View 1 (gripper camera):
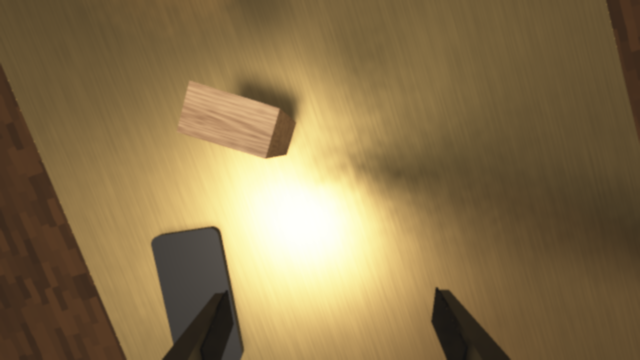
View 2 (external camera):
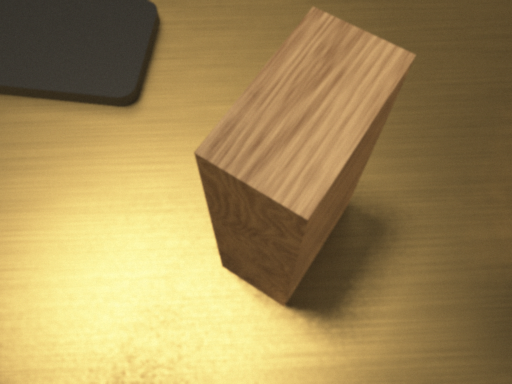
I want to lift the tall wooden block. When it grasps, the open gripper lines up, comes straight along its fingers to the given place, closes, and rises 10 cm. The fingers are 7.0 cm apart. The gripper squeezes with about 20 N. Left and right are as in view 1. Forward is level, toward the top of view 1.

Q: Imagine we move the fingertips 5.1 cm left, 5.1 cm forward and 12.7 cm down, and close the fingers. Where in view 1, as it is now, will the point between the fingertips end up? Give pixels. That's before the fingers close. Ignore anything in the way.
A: (261, 153)

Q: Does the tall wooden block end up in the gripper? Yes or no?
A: No

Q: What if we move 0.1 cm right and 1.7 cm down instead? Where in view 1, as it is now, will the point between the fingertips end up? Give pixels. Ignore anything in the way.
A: (332, 283)
